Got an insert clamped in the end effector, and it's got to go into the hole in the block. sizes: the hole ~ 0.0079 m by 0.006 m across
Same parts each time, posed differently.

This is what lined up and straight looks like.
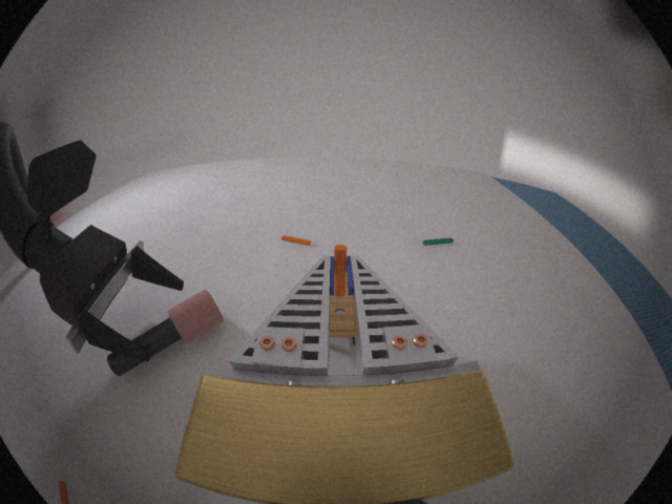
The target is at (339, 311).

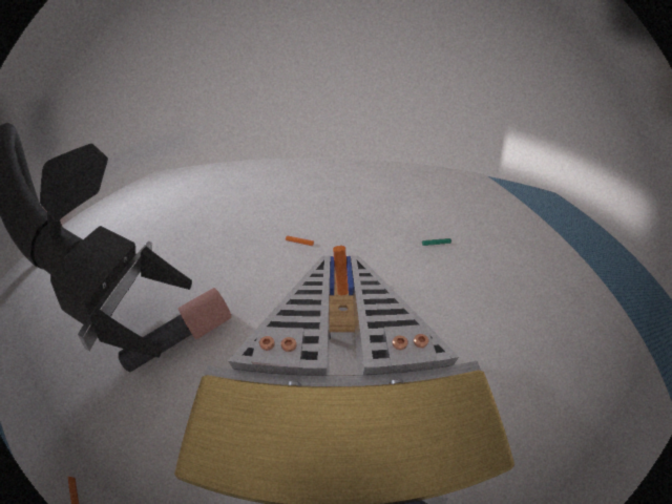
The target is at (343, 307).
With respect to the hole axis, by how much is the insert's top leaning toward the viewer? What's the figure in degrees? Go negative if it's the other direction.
4
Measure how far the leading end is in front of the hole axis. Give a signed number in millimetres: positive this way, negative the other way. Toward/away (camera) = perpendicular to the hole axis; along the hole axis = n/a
7
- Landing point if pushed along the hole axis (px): (342, 314)

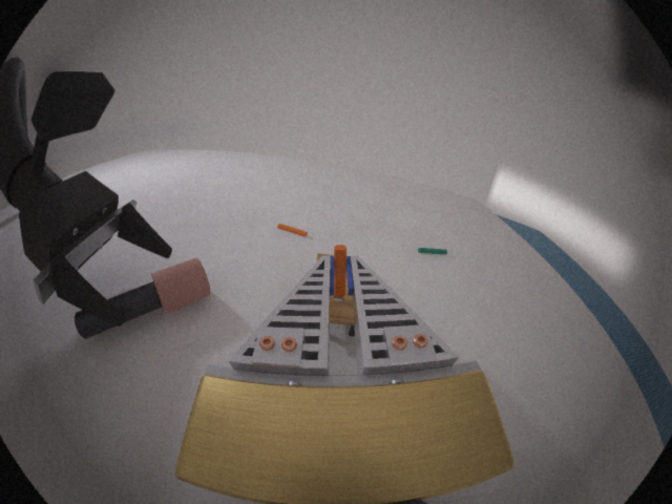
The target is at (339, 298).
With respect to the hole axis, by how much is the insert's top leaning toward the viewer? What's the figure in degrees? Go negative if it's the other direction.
5
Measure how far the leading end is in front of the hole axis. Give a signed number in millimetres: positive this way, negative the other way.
0
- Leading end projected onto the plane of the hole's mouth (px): (339, 298)

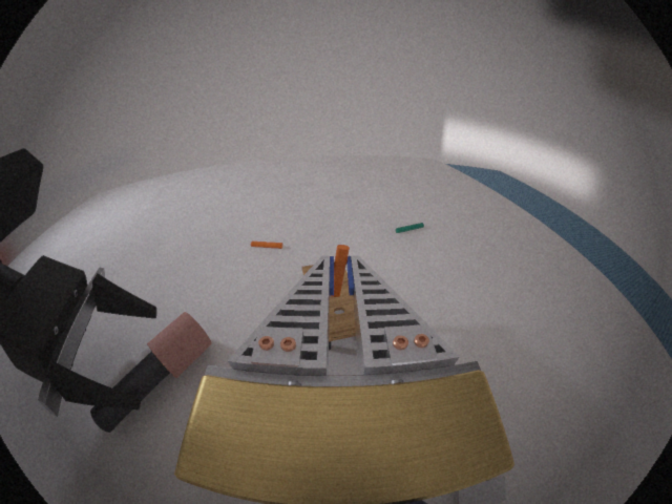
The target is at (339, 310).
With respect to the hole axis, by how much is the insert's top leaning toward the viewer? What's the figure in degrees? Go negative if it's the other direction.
-2
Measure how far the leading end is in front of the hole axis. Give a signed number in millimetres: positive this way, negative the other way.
-6
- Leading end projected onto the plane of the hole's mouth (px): (334, 304)

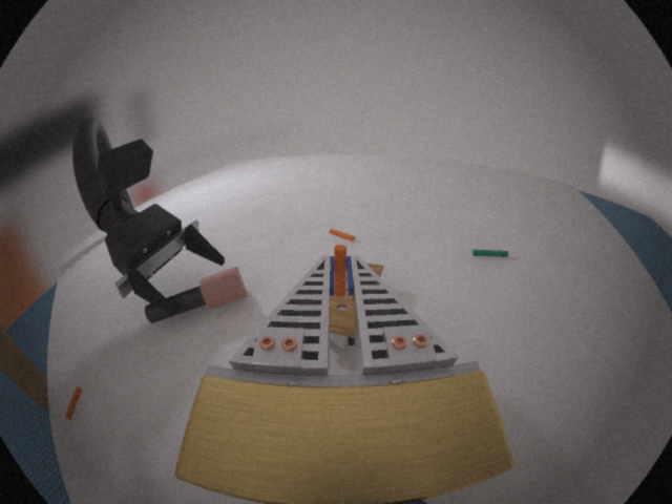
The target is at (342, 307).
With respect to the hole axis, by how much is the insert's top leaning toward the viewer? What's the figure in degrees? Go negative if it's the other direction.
1
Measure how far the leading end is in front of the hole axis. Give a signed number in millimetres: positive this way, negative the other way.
0
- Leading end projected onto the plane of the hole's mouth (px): (341, 307)

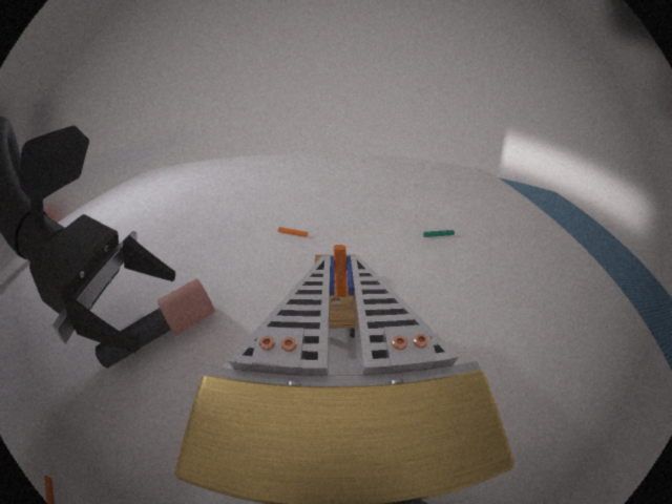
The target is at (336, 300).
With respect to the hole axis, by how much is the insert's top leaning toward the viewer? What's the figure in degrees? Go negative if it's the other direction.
-1
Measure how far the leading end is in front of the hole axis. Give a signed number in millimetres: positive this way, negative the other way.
-1
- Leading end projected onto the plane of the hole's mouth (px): (341, 299)

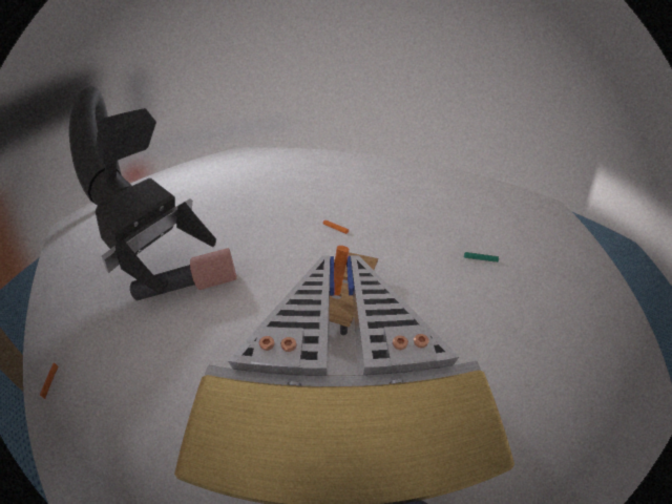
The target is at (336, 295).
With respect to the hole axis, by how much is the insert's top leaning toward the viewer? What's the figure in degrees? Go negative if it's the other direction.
4
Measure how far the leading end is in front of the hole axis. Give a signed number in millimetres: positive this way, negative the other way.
3
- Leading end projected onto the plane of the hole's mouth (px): (334, 298)
